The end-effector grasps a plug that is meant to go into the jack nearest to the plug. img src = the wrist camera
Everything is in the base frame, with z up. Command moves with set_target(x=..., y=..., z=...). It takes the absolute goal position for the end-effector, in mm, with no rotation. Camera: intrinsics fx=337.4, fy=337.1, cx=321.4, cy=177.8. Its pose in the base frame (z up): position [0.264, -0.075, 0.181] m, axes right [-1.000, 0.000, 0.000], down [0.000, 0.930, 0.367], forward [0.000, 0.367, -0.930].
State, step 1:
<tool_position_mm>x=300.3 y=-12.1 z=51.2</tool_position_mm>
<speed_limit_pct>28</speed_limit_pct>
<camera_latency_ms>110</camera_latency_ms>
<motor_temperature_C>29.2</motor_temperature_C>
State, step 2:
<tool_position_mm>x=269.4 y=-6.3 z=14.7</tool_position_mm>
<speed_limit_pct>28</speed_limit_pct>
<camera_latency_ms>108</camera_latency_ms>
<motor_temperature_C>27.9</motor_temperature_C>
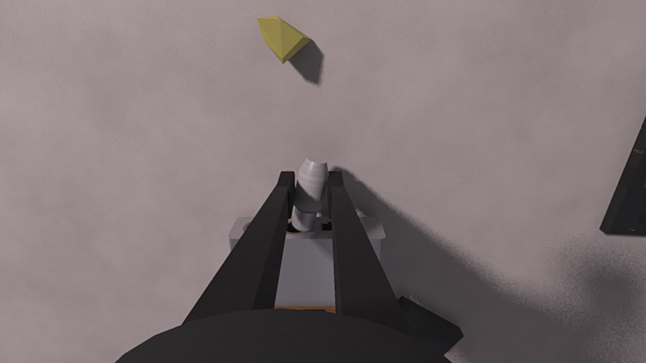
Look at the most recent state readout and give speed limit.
28%
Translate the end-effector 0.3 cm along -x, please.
set_target(x=266.4, y=-6.3, z=14.7)
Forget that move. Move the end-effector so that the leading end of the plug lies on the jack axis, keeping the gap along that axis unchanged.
set_target(x=273.2, y=-6.3, z=12.4)
